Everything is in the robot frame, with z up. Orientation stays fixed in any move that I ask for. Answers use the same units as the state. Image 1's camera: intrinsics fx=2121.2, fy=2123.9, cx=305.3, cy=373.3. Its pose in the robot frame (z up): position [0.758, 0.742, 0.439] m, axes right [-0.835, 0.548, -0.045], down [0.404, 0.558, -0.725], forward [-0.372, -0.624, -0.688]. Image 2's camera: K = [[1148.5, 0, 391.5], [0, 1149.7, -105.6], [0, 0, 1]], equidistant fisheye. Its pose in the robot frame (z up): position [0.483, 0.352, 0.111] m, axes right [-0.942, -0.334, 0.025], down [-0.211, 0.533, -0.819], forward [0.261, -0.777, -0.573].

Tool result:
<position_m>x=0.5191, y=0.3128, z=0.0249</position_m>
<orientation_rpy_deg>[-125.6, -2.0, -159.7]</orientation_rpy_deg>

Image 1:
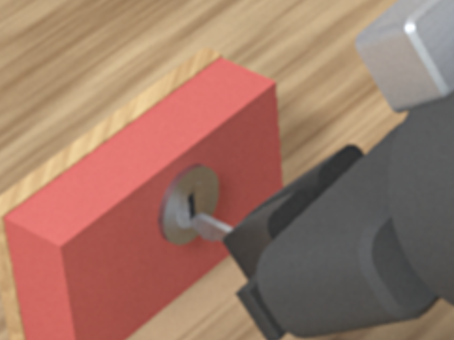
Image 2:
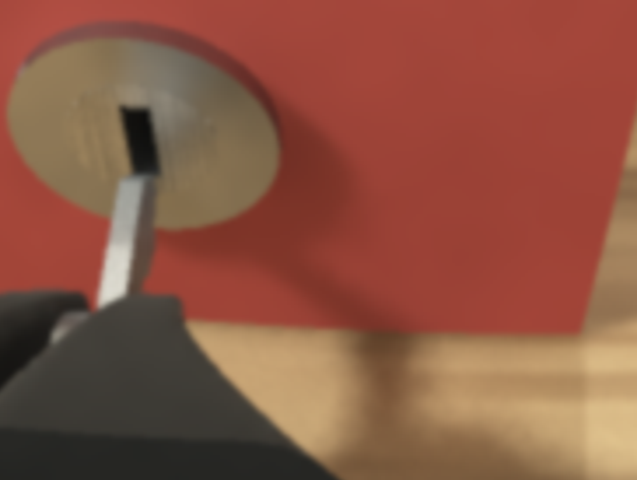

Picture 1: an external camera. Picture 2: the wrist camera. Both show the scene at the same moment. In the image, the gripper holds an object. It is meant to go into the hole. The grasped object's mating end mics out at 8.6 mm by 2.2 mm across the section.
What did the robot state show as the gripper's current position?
x=0.5191, y=0.3128, z=0.0249
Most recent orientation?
[-125.6, -2.0, -159.7]
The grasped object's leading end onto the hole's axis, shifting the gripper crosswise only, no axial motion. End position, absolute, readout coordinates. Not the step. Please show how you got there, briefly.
Now at x=0.5191, y=0.3128, z=0.0249
Move by x=-0.0004, y=-0.0001, z=0.0056
x: 0.5191 - 0.0004 = 0.5187
y: 0.3128 - 0.0001 = 0.3127
z: 0.0249 + 0.0056 = 0.0305
=> x=0.5187, y=0.3127, z=0.0305
